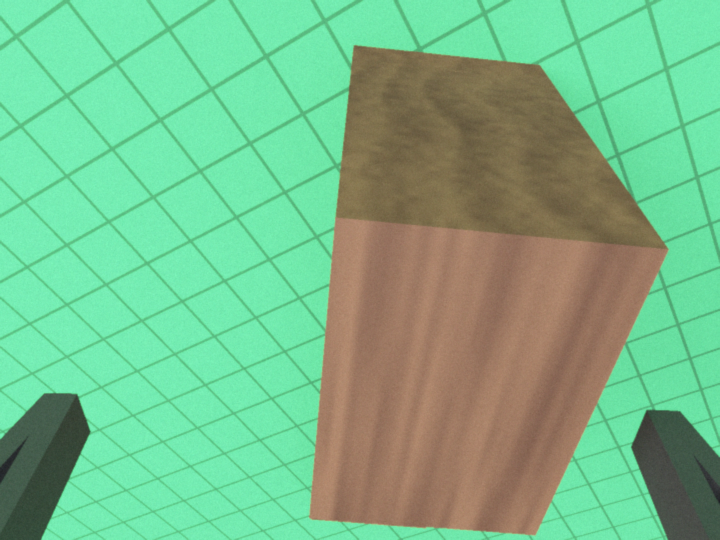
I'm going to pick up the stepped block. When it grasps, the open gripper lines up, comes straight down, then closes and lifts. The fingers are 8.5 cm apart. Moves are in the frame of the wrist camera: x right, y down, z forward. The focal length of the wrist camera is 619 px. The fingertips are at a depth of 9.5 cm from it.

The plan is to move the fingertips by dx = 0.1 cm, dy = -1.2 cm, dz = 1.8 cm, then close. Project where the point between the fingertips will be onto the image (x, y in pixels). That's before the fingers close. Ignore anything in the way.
(364, 328)

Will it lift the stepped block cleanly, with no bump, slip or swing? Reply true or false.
true

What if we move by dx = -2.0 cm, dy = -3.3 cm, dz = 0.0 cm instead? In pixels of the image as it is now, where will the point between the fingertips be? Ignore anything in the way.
(227, 205)

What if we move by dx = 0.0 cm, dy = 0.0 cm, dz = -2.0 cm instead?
(360, 460)

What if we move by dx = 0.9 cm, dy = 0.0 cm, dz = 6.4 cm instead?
(396, 360)

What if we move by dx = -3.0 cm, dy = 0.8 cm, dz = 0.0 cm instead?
(162, 473)

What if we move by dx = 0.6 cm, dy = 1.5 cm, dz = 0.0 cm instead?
(397, 516)
